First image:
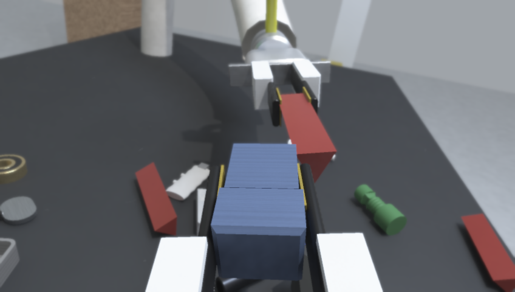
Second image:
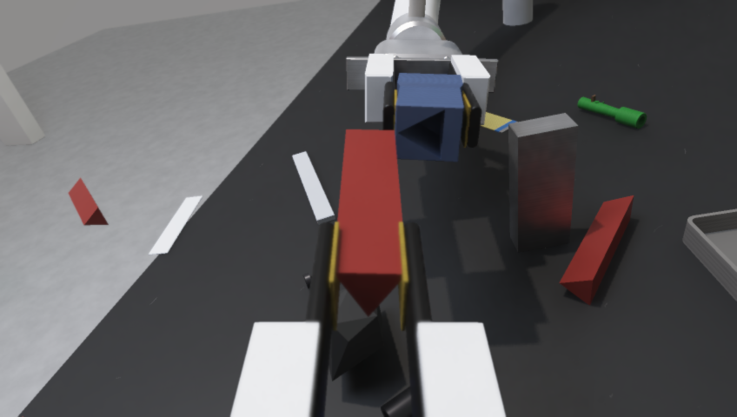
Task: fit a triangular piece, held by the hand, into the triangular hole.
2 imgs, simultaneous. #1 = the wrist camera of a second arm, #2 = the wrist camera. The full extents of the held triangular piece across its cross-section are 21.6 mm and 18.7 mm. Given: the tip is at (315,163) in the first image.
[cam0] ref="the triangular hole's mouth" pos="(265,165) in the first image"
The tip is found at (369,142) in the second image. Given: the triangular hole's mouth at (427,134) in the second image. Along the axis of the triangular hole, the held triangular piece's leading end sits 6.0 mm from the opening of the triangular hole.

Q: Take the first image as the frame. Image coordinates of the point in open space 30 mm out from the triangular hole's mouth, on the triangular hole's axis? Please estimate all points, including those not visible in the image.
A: (267,133)

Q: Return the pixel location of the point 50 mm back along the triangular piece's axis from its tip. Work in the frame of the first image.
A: (300,124)

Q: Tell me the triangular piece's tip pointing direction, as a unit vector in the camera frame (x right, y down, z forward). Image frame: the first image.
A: [0.05, 0.46, -0.89]

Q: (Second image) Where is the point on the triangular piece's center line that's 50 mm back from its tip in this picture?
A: (369,205)

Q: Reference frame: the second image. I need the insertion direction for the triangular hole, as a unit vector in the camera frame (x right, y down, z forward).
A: [0.11, -0.48, 0.87]

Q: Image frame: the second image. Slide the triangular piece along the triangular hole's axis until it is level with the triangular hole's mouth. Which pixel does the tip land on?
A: (371,137)

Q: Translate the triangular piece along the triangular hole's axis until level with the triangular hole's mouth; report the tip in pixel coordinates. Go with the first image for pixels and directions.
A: (316,170)

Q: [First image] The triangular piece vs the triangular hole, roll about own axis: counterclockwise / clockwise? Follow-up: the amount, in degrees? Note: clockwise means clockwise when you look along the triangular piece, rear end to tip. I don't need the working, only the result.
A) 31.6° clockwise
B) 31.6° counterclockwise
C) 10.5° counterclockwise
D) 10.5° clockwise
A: A

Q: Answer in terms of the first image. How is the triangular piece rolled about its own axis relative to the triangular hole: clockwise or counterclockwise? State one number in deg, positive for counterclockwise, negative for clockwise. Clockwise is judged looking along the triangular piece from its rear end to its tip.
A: -31.6

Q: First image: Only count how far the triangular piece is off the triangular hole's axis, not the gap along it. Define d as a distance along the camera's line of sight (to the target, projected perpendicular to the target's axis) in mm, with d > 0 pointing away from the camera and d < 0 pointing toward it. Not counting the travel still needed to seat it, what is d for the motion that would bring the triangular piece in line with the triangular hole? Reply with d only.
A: -4

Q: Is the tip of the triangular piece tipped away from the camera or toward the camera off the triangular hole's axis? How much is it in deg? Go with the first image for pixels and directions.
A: Toward, 6.2°

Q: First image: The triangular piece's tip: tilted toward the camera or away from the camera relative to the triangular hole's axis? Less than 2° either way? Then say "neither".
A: Toward

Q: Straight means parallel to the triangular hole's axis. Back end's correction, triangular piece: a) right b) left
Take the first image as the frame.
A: a

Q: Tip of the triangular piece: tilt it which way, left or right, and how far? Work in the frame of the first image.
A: 6.7° to the left
